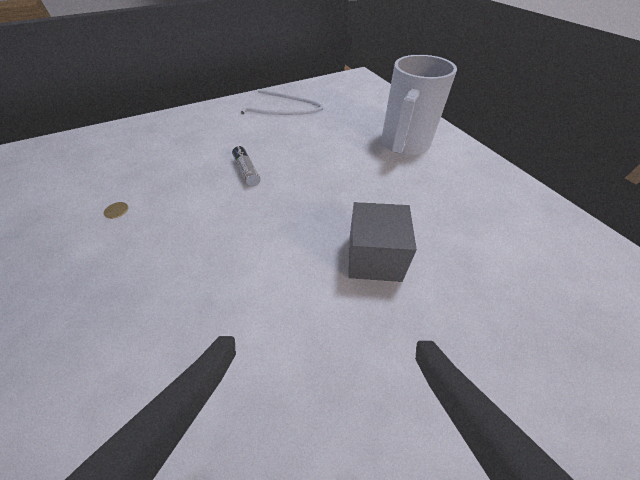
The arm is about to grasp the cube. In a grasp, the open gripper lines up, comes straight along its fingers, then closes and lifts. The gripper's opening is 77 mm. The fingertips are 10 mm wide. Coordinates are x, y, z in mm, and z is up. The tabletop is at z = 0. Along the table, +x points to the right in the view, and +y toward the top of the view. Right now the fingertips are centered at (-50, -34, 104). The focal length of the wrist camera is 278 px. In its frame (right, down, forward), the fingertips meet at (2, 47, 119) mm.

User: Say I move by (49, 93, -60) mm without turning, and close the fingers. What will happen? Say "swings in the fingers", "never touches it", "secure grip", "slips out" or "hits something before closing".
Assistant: slips out

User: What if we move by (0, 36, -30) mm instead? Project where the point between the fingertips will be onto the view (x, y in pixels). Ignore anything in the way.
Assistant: (324, 302)
